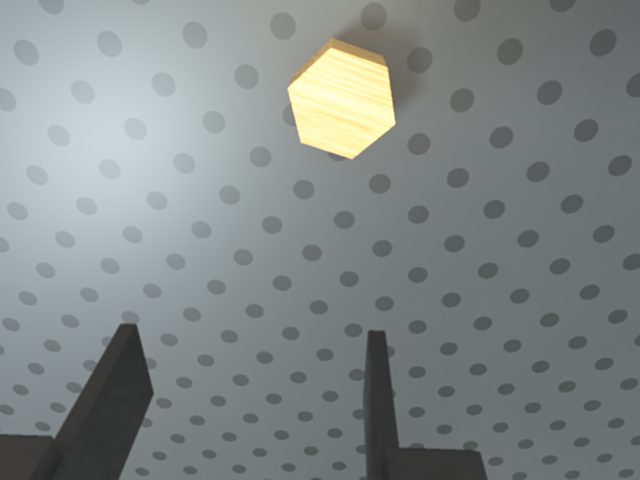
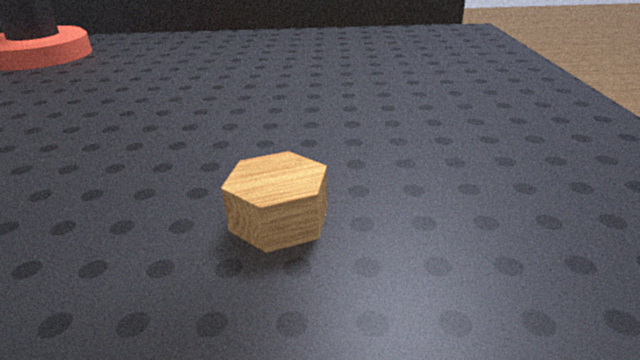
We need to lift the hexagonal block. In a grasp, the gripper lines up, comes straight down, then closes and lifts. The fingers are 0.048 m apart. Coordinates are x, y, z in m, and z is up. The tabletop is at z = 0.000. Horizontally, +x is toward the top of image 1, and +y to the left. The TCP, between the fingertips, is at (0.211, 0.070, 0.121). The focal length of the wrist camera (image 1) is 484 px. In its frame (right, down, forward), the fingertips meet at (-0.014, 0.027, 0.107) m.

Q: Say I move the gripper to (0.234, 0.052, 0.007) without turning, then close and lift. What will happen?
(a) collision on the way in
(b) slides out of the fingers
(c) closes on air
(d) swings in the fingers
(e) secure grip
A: e

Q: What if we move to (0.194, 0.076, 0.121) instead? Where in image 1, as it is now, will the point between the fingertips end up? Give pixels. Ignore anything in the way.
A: (236, 412)

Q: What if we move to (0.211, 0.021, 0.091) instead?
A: (452, 283)

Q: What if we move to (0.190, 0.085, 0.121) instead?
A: (201, 421)

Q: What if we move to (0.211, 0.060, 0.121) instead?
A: (299, 362)
